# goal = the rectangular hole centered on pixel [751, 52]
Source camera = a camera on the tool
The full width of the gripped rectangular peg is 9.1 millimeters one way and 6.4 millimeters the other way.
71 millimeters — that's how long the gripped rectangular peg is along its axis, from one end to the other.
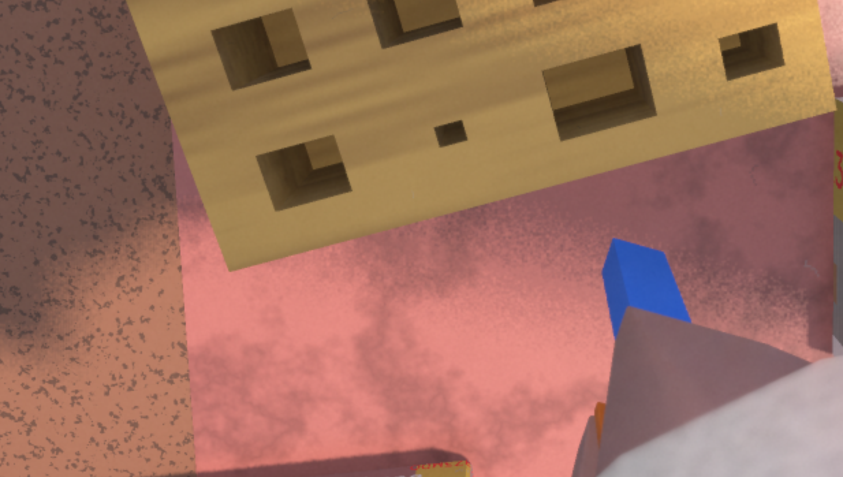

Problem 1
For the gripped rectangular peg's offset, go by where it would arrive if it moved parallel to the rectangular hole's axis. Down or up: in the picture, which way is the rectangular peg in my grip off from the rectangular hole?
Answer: down
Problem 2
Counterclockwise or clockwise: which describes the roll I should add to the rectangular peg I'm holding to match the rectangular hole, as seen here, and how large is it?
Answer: Counterclockwise, 31°.
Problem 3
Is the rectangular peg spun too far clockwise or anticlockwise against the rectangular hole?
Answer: clockwise
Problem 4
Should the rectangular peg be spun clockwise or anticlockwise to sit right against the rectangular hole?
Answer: anticlockwise
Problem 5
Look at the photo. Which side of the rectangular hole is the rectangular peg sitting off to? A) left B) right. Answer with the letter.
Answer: A
